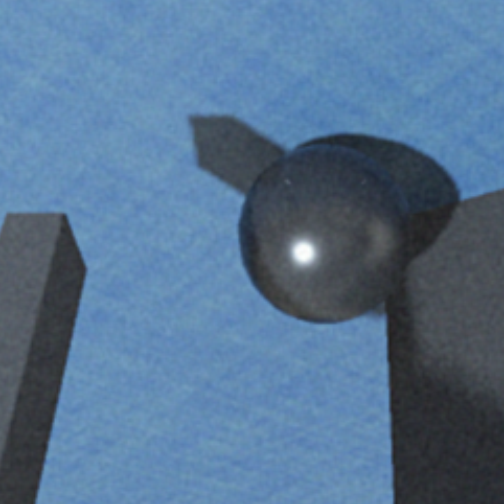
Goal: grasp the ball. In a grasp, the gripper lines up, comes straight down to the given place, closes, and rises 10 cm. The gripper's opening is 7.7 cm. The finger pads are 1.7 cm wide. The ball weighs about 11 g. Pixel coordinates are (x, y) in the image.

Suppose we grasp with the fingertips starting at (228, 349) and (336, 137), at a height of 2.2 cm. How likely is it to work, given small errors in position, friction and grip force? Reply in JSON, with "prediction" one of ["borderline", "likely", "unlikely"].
{"prediction": "borderline"}
